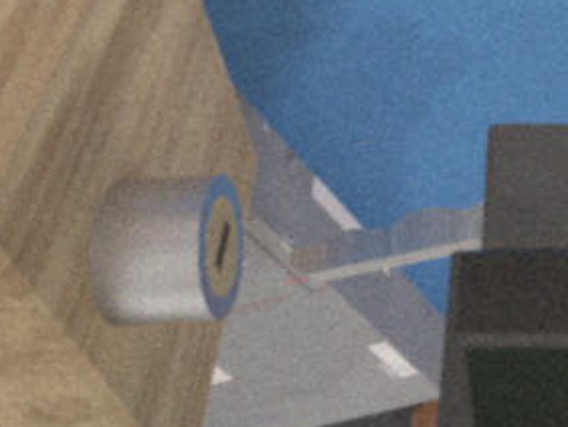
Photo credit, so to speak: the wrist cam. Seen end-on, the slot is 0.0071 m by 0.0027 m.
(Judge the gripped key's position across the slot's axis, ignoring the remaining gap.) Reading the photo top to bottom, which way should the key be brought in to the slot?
Toward the top
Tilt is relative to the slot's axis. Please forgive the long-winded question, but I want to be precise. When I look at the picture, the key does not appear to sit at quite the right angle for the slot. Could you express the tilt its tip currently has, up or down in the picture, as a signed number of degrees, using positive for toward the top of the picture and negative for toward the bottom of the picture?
-8.0°
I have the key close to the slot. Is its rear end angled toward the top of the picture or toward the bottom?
Top
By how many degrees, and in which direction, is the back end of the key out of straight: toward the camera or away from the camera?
9.5°, toward the camera
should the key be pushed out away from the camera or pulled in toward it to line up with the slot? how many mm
pulled in toward the camera, 6.5 mm
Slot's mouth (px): (222,245)
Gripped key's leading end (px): (293,261)
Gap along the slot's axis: 7.5 mm
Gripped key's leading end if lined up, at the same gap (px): (281,242)
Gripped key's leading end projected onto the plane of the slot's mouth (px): (237,265)
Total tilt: 12.4°
